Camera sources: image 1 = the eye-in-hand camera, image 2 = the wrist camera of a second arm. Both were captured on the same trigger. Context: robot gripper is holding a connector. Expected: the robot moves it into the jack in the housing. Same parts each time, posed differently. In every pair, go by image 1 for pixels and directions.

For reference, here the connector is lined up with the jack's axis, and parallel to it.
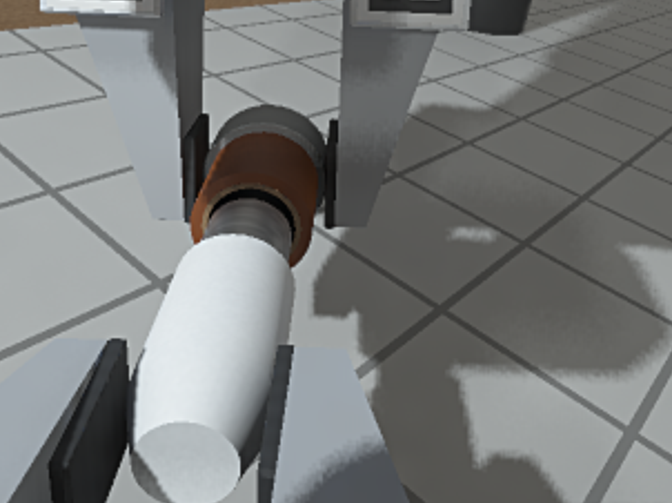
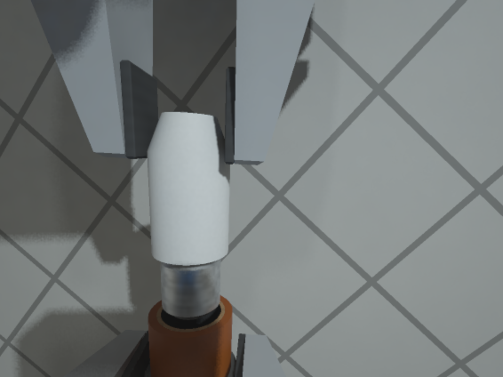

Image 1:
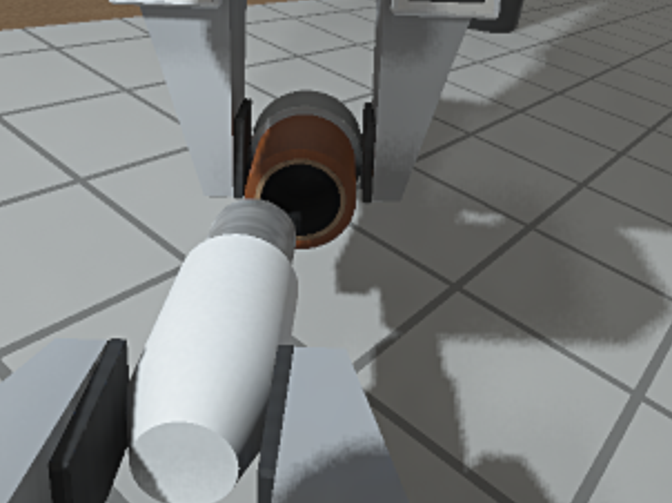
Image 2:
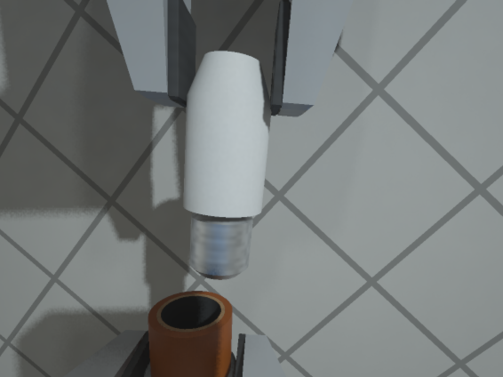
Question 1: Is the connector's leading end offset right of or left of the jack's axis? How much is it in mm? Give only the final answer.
6.1 mm left
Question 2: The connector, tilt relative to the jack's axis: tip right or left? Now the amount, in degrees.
3 deg right
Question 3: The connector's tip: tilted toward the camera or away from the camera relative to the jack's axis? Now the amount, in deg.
1 deg toward
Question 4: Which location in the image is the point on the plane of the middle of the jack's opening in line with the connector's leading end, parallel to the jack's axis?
(263, 196)

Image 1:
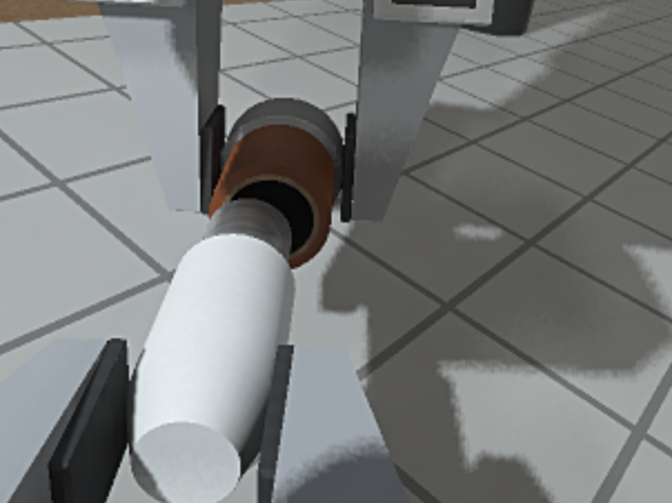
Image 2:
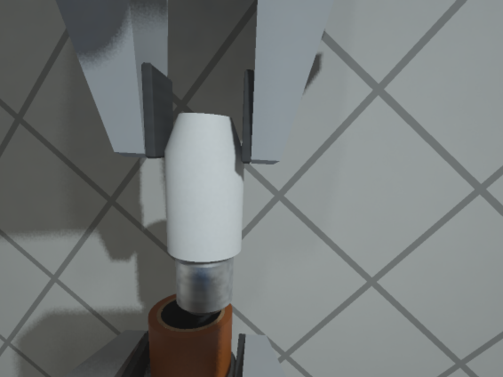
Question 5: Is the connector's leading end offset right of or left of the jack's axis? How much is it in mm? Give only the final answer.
2.4 mm left
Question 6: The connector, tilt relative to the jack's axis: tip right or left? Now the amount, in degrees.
0 deg
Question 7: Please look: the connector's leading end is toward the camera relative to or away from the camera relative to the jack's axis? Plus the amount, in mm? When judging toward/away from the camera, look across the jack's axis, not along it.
2.0 mm away
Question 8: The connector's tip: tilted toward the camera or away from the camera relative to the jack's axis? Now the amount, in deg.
0 deg
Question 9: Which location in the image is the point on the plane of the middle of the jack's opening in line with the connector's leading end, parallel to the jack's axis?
(251, 227)

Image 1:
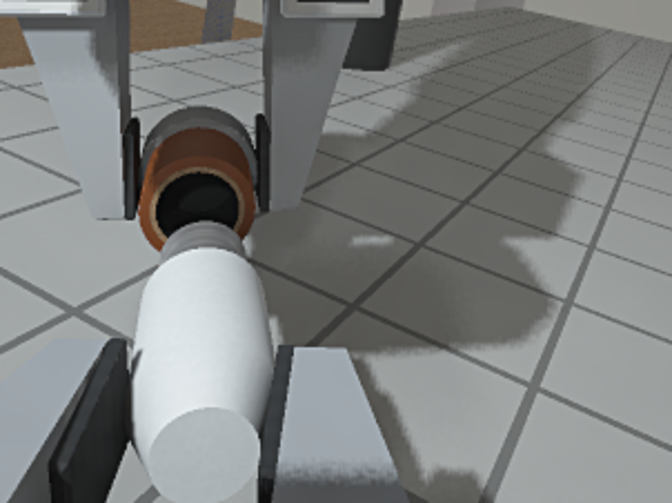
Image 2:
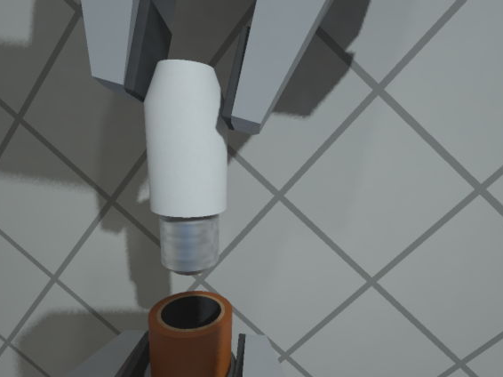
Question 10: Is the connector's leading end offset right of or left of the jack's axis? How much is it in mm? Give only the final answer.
0.9 mm right
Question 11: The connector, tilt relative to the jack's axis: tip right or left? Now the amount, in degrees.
0 deg
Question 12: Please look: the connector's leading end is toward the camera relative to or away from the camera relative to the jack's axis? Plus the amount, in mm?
3.0 mm away
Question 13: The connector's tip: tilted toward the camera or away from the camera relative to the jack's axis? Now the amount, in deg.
2 deg away
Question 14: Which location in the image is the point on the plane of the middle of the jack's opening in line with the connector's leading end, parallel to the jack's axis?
(203, 227)
